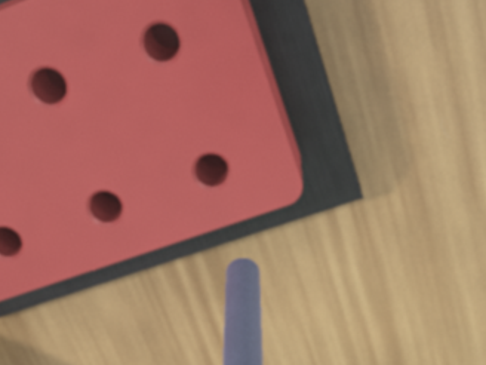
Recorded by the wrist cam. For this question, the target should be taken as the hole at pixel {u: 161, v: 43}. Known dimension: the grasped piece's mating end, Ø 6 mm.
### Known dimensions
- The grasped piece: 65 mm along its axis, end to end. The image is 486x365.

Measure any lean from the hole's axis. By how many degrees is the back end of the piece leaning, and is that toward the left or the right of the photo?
2°, toward the right.

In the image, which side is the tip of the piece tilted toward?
Left

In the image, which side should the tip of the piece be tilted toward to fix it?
Right

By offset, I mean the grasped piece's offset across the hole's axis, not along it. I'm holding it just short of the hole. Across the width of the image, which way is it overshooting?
To the right.

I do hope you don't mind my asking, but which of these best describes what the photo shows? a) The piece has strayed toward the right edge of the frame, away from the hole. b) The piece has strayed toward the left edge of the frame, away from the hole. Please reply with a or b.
a

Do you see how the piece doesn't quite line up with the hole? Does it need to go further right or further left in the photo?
It needs to go further left.

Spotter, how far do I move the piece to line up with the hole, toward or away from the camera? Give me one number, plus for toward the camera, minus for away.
+23.7 mm

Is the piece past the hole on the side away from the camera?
Yes

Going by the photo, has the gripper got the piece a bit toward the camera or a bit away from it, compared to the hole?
A bit away from the camera, 23.7 mm.
